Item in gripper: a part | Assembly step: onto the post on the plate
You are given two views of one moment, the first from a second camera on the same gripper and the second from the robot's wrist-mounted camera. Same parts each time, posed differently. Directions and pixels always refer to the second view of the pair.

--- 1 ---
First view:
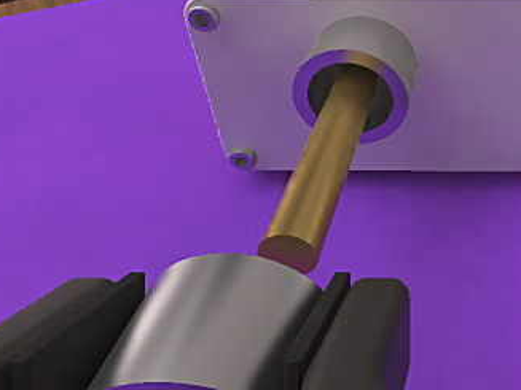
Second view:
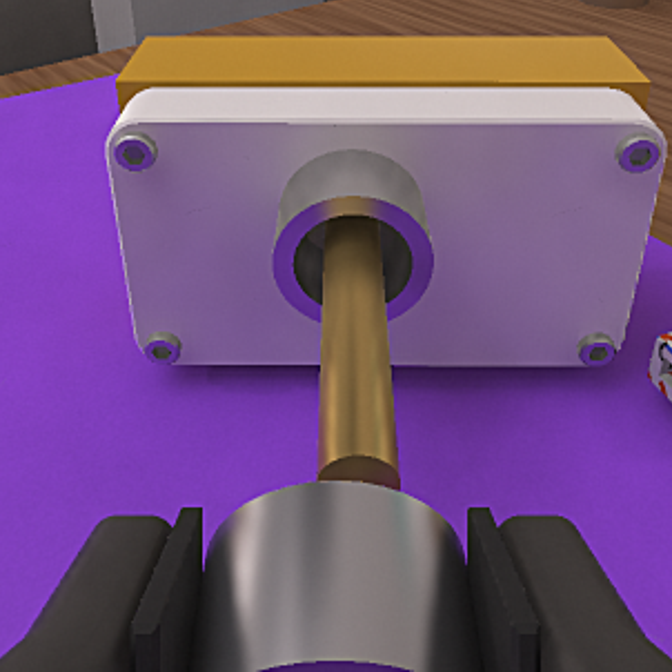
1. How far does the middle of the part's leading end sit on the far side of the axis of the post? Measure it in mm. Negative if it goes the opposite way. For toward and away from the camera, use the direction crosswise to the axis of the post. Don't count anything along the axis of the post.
-0.1

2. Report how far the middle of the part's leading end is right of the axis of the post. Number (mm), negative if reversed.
-2.4

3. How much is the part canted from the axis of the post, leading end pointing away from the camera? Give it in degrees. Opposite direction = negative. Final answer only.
0

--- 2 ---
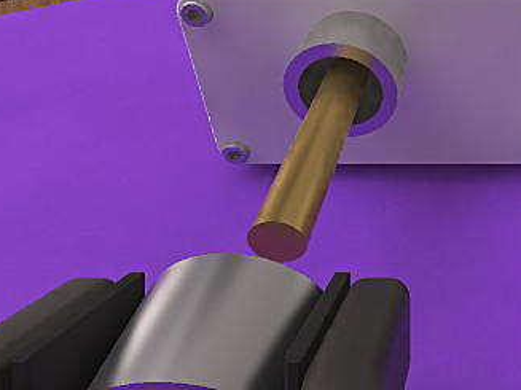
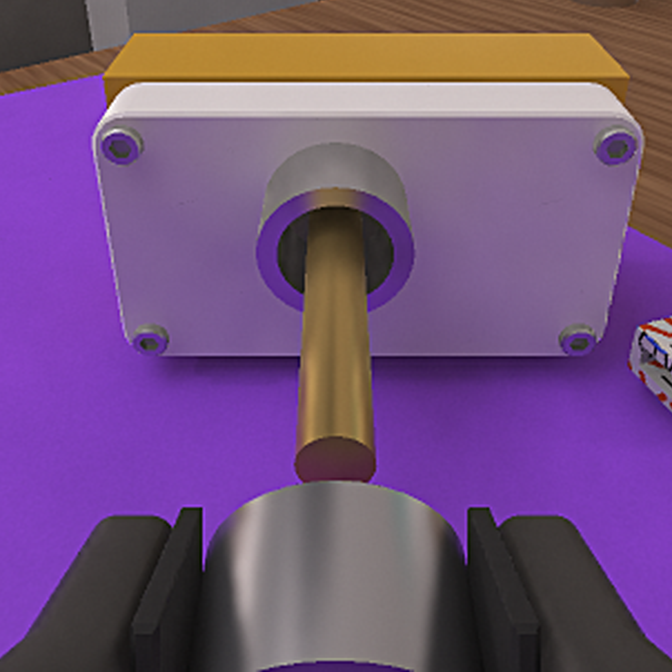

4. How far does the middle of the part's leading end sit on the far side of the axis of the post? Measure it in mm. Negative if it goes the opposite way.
0.0

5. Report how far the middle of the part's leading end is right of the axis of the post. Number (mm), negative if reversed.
0.0

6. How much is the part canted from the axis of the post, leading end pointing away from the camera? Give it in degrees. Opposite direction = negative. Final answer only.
0

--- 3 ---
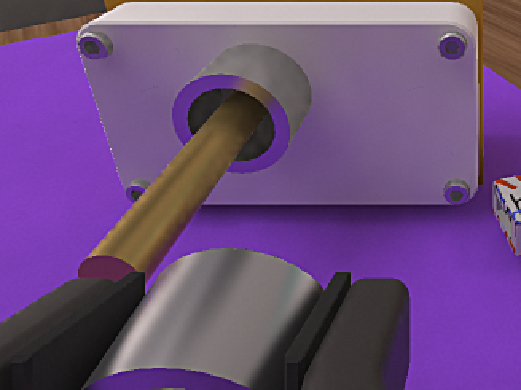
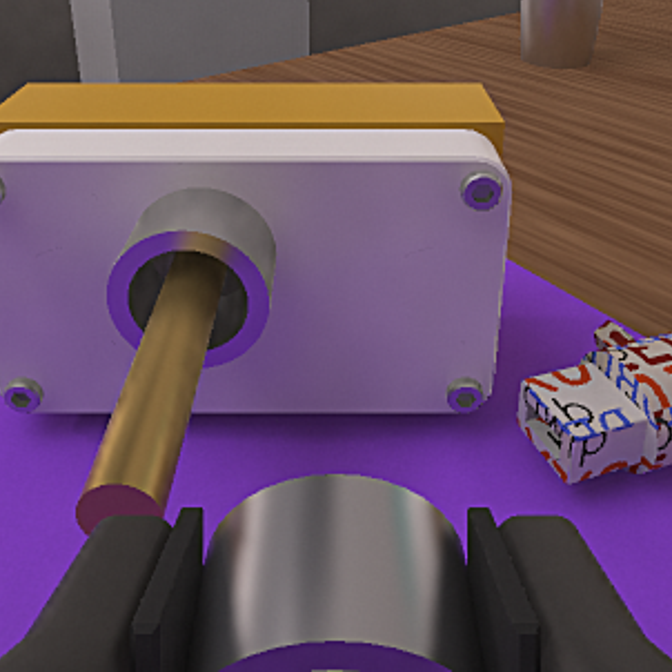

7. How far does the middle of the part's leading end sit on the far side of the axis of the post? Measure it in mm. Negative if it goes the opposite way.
-4.3

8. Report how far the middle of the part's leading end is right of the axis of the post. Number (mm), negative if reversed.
22.0

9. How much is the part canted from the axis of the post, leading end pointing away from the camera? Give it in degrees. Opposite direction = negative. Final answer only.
-1
